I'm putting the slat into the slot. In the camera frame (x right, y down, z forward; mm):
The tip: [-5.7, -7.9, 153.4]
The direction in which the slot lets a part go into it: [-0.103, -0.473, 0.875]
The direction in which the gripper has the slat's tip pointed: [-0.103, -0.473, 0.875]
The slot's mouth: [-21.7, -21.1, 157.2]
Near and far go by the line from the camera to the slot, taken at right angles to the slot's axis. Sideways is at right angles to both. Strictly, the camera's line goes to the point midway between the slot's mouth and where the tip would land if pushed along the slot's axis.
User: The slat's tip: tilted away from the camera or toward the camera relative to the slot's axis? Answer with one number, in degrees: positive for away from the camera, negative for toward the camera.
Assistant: 0

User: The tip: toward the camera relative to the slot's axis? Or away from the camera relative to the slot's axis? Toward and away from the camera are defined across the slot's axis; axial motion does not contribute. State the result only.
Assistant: Away

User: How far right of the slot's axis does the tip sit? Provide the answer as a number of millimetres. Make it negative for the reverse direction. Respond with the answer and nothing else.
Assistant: 14.7
